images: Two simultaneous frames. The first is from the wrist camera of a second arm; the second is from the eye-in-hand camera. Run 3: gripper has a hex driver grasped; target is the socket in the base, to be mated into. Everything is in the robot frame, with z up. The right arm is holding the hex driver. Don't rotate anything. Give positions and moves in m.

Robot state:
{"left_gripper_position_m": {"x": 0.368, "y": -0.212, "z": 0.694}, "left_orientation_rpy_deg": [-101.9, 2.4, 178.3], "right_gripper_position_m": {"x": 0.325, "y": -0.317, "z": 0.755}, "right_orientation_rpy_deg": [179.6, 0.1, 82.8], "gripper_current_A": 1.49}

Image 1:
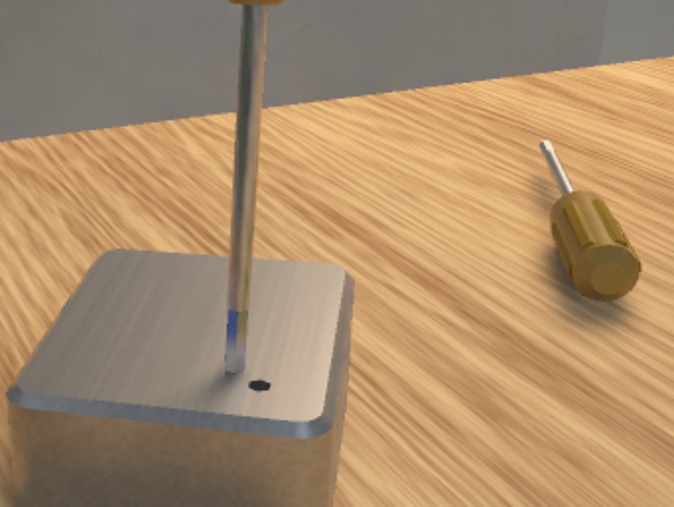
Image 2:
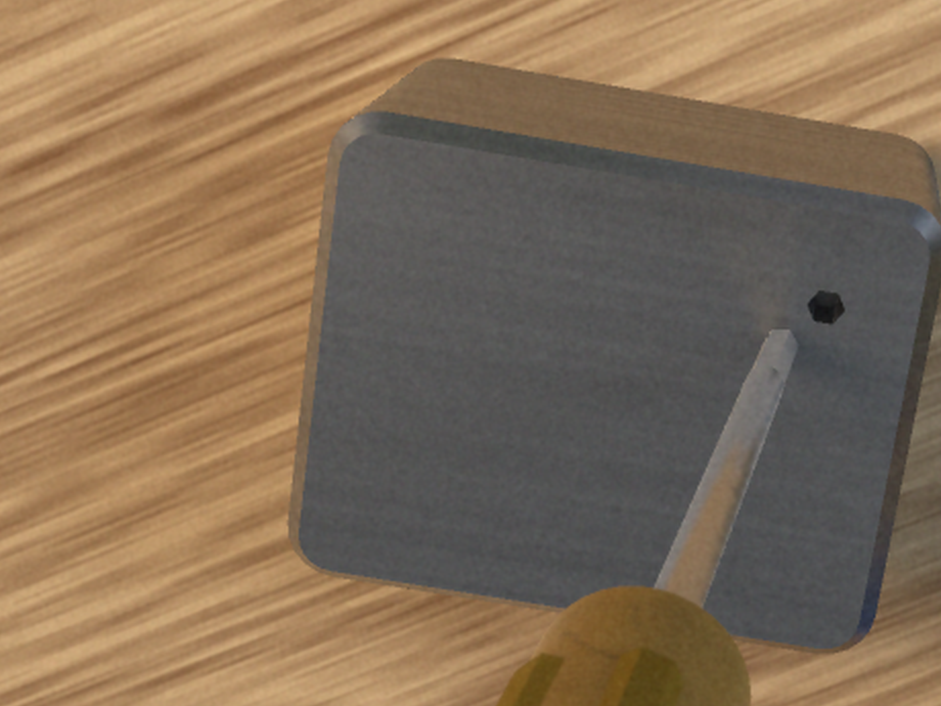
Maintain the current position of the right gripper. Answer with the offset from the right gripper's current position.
{"x": 0.000, "y": 0.000, "z": 0.000}
